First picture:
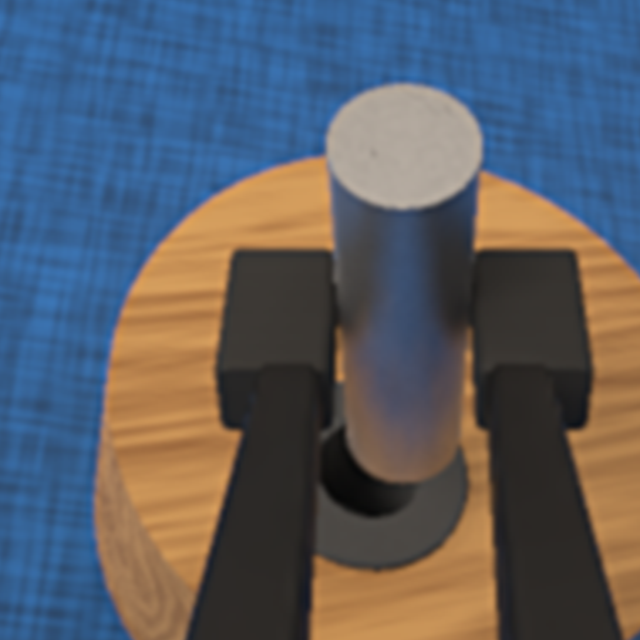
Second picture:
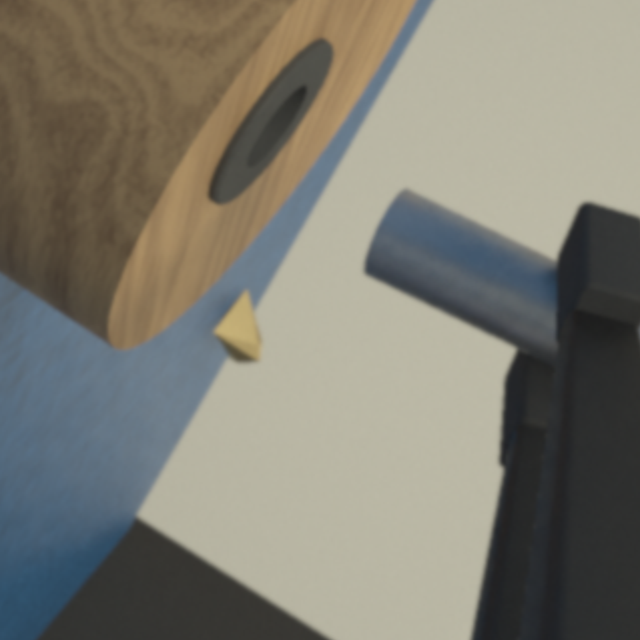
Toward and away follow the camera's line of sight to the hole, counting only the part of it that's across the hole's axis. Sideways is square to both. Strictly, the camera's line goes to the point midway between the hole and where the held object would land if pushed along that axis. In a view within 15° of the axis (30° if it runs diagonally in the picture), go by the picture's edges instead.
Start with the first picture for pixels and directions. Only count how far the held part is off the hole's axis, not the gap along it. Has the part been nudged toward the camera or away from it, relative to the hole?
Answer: Toward it
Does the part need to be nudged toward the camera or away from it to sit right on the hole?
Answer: Away from it
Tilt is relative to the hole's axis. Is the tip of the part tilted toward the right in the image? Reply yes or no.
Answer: yes
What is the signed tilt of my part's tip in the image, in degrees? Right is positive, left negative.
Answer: 11.7°
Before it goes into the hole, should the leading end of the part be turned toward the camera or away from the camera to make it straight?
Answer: toward
